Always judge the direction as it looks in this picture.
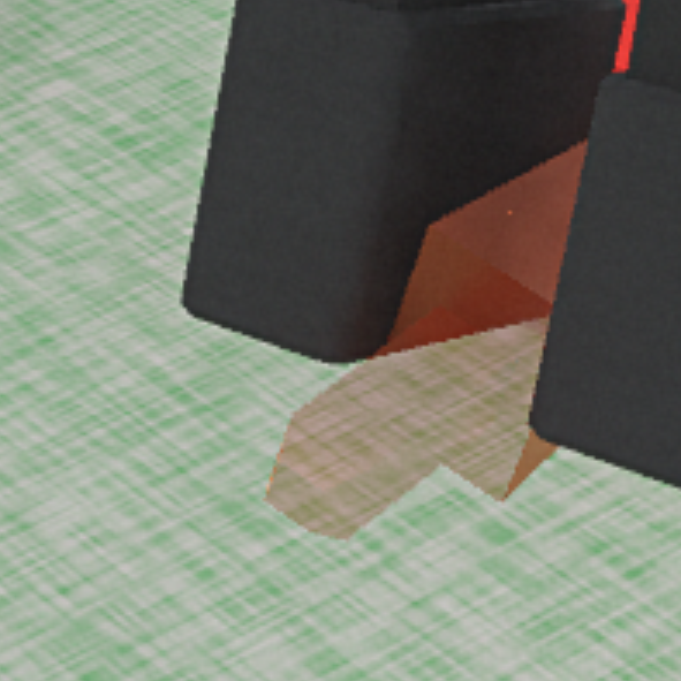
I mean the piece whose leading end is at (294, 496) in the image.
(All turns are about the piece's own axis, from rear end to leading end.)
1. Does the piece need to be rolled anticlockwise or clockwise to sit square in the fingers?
Anticlockwise
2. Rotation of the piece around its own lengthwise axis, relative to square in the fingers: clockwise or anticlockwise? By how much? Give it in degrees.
17° clockwise
